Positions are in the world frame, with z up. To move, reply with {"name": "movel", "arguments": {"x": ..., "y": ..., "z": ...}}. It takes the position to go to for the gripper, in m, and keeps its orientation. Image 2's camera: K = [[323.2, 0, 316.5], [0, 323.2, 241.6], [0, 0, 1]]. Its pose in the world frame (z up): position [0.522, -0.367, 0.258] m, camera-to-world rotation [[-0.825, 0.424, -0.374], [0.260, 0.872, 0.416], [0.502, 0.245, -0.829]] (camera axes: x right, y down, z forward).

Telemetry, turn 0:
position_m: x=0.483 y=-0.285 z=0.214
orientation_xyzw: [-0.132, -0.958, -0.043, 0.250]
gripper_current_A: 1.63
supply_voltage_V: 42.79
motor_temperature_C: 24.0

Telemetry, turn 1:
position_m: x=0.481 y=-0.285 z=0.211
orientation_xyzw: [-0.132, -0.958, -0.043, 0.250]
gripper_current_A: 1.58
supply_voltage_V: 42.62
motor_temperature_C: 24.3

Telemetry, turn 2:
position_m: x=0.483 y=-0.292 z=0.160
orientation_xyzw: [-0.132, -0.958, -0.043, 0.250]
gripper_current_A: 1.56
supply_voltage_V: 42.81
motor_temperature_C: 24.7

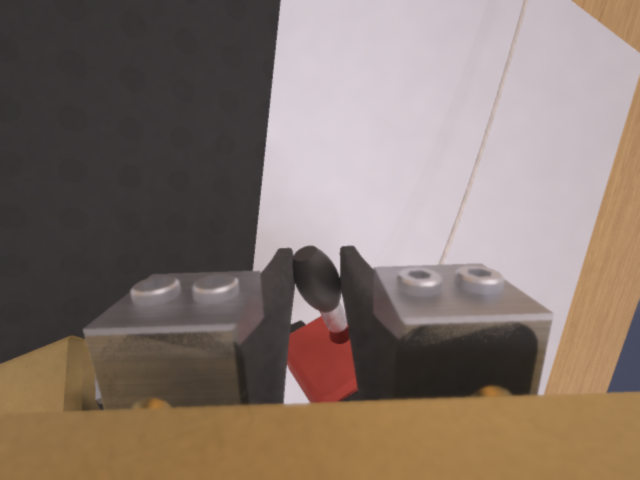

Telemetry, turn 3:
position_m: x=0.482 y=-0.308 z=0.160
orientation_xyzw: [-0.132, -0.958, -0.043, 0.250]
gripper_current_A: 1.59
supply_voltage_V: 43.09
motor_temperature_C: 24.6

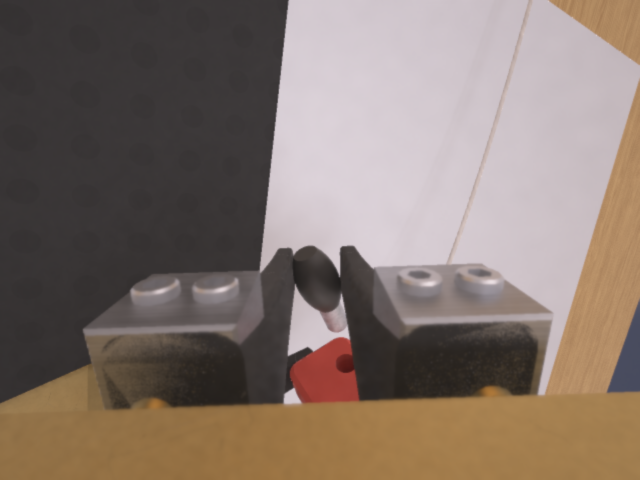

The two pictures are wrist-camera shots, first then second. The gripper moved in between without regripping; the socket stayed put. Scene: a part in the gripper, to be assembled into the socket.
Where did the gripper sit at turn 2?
x=0.483 y=-0.292 z=0.160

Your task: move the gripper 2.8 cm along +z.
{"name": "movel", "arguments": {"x": 0.482, "y": -0.308, "z": 0.188}}
